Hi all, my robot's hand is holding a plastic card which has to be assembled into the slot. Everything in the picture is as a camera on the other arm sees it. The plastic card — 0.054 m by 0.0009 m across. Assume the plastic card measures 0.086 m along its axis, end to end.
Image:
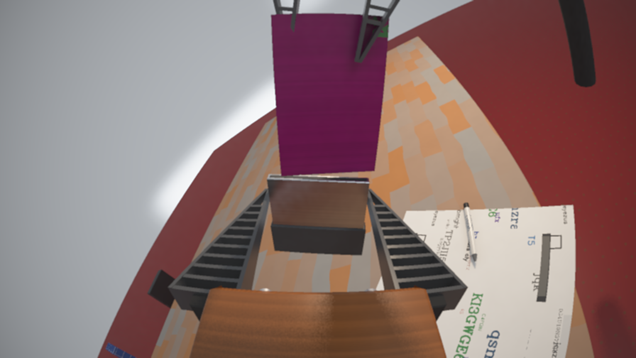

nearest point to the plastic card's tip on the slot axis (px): [317, 175]
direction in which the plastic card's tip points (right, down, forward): [0.00, 0.82, 0.57]
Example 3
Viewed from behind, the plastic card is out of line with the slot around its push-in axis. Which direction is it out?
Counterclockwise
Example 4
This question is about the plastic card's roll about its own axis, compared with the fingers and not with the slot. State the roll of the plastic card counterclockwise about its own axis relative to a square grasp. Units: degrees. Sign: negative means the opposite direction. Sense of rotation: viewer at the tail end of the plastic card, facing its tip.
+10
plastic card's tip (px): [328, 173]
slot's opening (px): [317, 178]
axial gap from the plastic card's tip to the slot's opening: 1.9 mm
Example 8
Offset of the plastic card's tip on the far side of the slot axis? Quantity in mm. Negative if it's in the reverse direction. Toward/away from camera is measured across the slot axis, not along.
+2.0
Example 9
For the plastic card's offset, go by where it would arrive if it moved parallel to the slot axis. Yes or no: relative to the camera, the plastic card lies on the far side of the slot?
Yes
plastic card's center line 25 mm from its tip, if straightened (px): [329, 133]
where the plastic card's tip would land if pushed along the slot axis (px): [328, 176]
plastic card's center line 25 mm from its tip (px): [329, 133]
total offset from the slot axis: 6.5 mm
